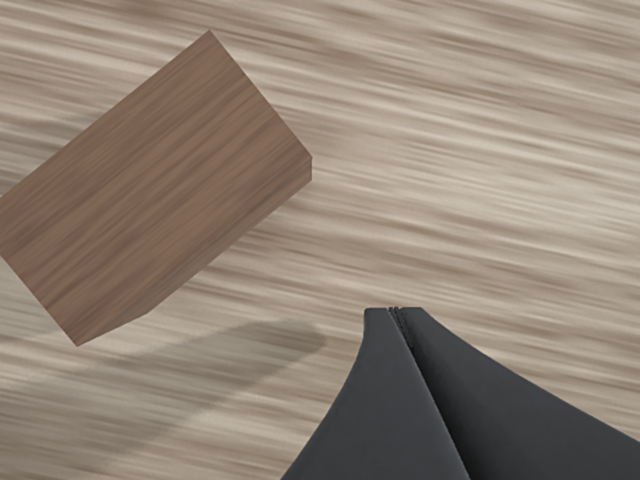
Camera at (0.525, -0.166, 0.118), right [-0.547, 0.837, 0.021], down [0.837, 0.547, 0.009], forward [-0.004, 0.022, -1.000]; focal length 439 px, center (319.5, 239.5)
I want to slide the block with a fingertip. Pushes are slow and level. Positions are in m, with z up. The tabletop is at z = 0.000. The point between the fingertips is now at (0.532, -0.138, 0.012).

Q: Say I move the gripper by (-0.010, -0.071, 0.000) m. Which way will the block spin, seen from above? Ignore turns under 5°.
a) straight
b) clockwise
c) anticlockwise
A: c
